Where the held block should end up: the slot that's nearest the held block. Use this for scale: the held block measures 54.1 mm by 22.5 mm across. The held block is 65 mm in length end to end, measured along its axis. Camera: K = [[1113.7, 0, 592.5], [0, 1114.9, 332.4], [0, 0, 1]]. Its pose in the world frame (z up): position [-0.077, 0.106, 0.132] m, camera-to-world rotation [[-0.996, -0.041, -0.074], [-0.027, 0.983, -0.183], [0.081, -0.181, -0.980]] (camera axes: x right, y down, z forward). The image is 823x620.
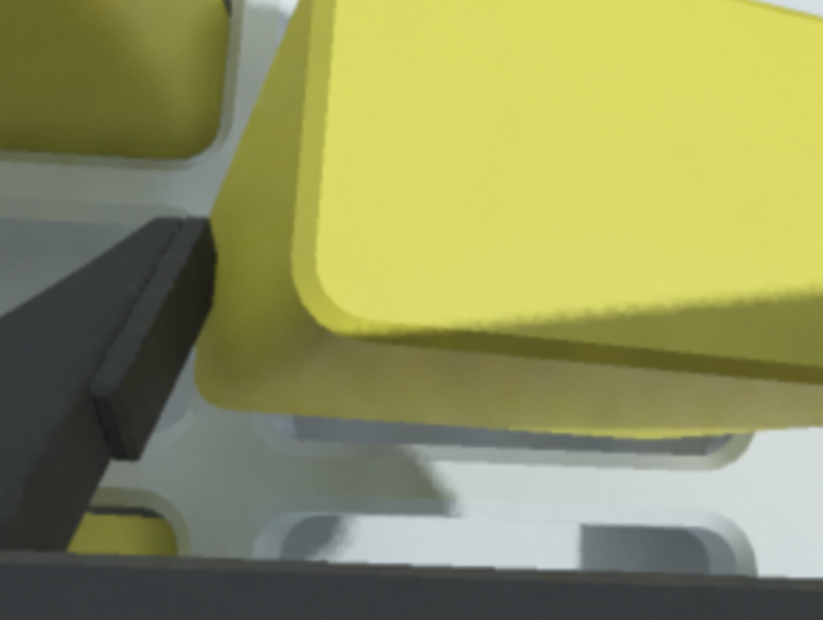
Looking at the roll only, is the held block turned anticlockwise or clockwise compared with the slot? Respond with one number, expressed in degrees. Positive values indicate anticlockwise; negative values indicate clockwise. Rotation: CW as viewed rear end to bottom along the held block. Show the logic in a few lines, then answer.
Across its bottom, its midline runs from (452, 417) to (464, 232)
Matched to the slot, that would run from (452, 417) to (464, 232)
So it's rolled about 0°
Answer: 0

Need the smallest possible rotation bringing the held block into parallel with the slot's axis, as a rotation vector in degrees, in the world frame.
[2, 19, 0]

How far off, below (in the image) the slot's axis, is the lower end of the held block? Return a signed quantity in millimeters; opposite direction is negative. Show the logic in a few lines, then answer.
Bottom at (458, 323), slot at (508, 342)
Gap along the axis ≈ 9.9 mm
Pushed straight in, it lands at (461, 339)
Its miss has a component of 1.9 px toward the top of the picture
Scale that way ≈ 8.29 px/mm
Offset = 1.9 / 8.29 = 0.2 mm
Answer: -0.2

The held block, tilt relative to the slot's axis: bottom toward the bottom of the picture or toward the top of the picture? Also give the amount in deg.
3° up

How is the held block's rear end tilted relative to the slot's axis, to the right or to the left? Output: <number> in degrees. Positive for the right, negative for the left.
19

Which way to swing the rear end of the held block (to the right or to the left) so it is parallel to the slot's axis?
left

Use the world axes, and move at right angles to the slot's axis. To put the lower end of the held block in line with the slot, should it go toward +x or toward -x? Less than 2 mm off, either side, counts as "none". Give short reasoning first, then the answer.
Move to the right ≈ 5.6 mm, along [-1.00, -0.03, 0.00]
Move toward the bottom of the picture ≈ 0.2 mm, along [-0.03, 1.00, 0.00]
x: 5.6 × -1.0 + 0.2 × -0.03 = -5.6 mm
Answer: -x

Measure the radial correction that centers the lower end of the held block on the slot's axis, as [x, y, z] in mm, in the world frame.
[-5.6, 0.1, 0.0]
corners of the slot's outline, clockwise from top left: (276, 228), (743, 253), (741, 456), (258, 437)
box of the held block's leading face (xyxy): [200, 198, 671, 432]
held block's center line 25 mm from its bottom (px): (539, 289)
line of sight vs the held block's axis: 18°
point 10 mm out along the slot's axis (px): (509, 326)
